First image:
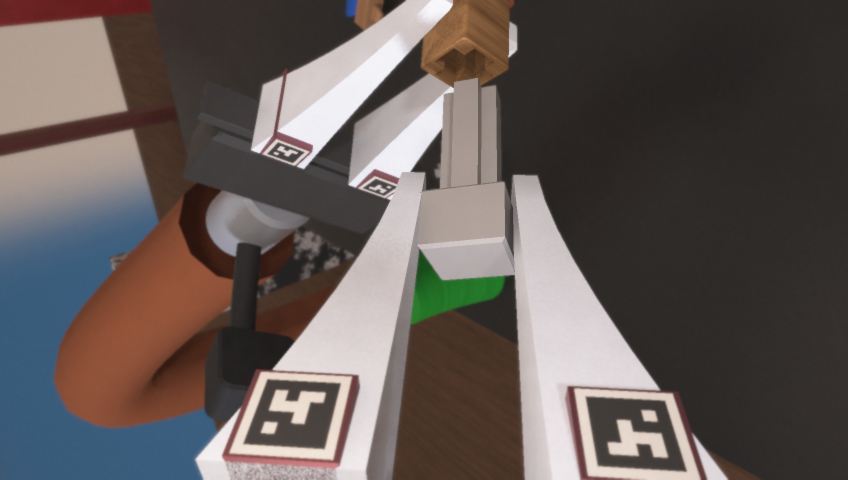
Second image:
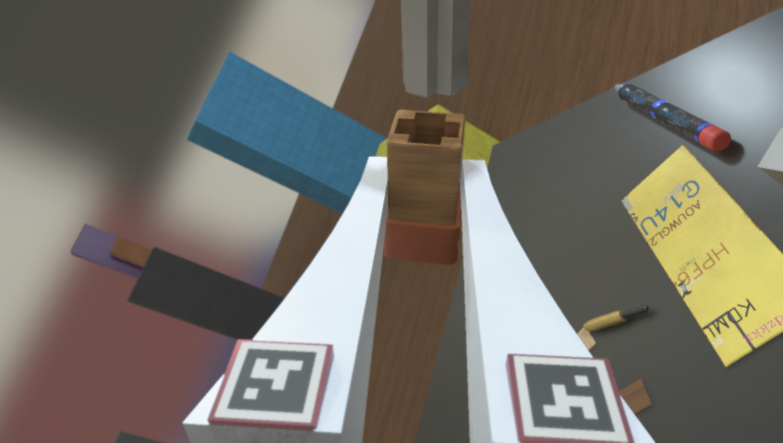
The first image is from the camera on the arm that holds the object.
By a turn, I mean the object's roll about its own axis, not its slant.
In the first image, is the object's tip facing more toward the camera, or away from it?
away
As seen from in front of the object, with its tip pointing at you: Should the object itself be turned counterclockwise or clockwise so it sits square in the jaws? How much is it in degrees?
counterclockwise, 14°
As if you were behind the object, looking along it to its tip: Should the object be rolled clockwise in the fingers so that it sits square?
yes
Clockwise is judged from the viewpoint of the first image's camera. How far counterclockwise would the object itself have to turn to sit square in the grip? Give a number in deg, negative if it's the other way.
-14
